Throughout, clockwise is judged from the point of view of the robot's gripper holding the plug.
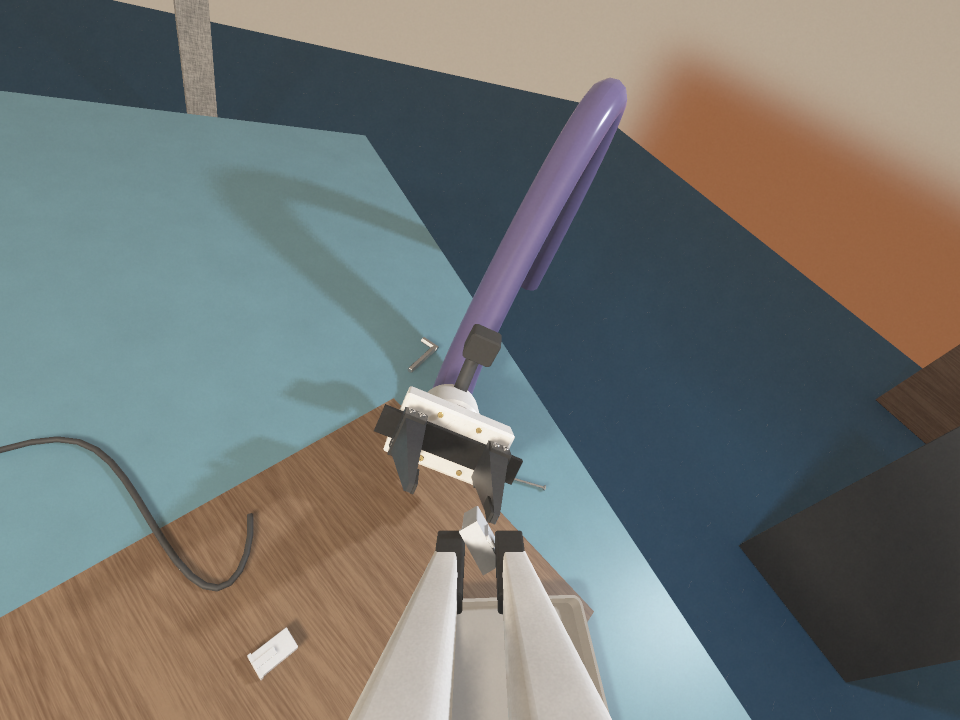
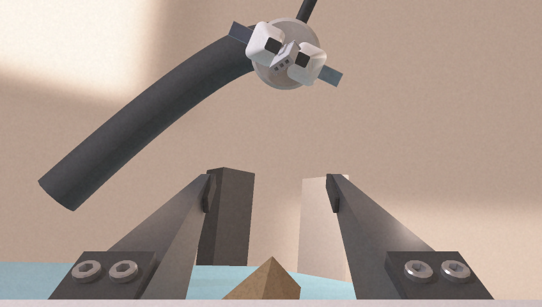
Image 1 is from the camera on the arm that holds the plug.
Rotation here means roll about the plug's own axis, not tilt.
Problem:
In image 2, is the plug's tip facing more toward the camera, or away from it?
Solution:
Toward

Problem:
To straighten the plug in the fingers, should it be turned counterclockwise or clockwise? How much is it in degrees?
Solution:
Clockwise, 29.6°

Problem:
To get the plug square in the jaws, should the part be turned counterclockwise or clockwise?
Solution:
Clockwise
